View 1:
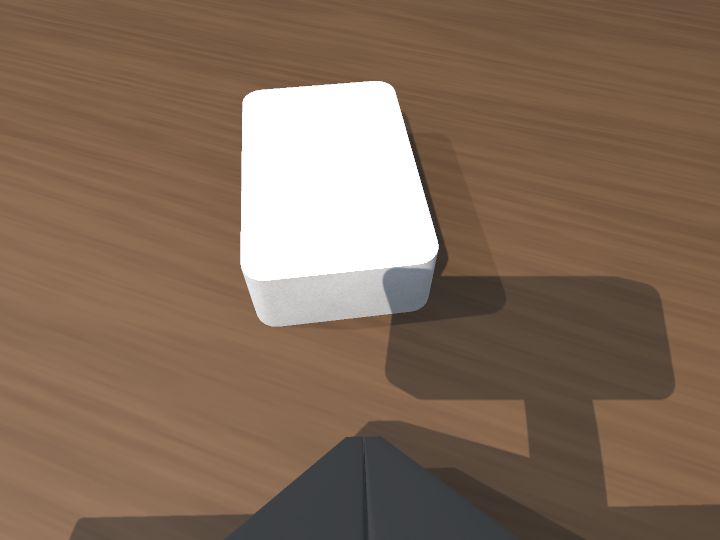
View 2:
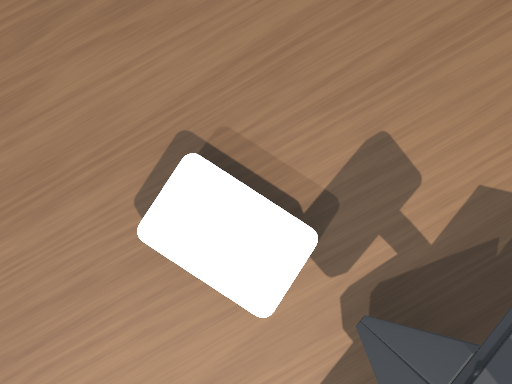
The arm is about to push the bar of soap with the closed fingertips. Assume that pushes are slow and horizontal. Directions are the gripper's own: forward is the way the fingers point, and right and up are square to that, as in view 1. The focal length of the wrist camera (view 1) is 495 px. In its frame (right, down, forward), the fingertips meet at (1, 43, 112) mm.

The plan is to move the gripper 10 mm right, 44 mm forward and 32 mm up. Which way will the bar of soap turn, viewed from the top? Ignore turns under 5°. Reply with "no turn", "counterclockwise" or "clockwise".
counterclockwise
